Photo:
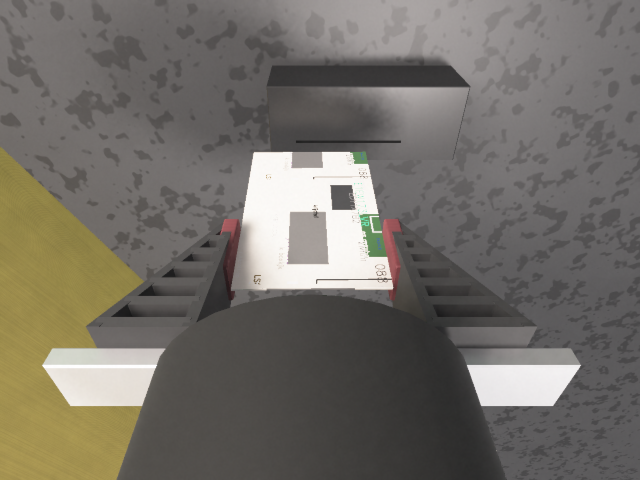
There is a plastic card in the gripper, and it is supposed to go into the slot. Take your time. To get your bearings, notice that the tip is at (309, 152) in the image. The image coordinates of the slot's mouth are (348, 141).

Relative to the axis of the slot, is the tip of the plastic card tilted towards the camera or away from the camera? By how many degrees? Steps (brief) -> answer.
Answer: If it were straight, the plastic card would be seen about 26° from end-on
It's seen about 31° from end-on
Its back end leans 31 - 26 = 5° away from the camera, so its tip points towards the camera
Answer: 5 degrees towards
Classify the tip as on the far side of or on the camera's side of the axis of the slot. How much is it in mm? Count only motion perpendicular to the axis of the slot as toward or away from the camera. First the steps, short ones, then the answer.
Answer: Tip at (309, 152), slot at (348, 141)
Gap along the axis ≈ 17.1 mm
Pushed straight in, it lands at (309, 137)
Its miss has a component of 7.5 px towards the camera
Scale that way ≈ 1.81 px/mm
Offset = 7.5 / 1.81 = 4.1 mm
Answer: 4.1 mm to the camera's side
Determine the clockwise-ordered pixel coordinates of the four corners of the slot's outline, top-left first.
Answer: (297, 140), (399, 140), (399, 143), (297, 143)
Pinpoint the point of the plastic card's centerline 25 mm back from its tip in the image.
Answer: (310, 182)
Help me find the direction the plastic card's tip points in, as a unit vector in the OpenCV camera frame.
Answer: [-0.01, -0.69, 0.72]
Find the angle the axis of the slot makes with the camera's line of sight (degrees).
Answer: 25
